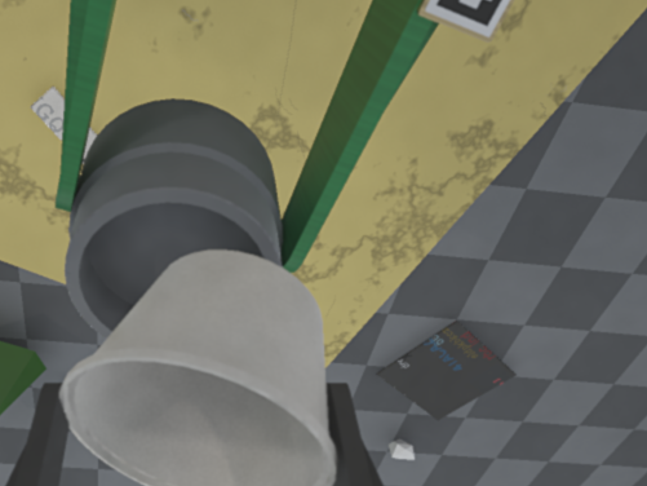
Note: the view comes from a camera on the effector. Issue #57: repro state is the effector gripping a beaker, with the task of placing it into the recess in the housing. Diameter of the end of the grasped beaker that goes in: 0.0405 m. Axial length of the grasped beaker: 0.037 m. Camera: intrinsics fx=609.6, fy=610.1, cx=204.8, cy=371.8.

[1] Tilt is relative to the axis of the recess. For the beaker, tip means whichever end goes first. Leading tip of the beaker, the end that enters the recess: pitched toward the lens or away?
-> Toward the lens
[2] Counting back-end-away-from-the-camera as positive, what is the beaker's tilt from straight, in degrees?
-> 7 degrees
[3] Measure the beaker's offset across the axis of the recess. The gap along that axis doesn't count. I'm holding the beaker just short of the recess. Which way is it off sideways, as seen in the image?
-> Right.
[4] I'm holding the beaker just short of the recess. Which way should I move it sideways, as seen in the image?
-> Left.
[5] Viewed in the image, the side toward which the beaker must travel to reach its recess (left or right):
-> Left
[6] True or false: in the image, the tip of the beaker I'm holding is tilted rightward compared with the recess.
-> True
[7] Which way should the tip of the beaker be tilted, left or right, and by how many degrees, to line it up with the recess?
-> Left, 16 degrees
